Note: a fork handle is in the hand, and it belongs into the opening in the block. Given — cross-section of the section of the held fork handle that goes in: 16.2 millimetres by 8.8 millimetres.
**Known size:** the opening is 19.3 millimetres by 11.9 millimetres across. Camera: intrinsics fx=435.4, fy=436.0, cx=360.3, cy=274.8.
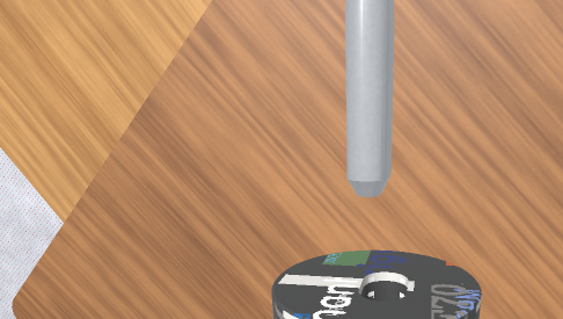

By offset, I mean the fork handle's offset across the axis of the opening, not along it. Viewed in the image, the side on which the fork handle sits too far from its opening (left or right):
Left
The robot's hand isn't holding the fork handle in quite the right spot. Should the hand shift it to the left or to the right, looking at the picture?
It should shift it to the right.
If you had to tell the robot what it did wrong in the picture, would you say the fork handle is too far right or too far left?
I'd say it's too far left.
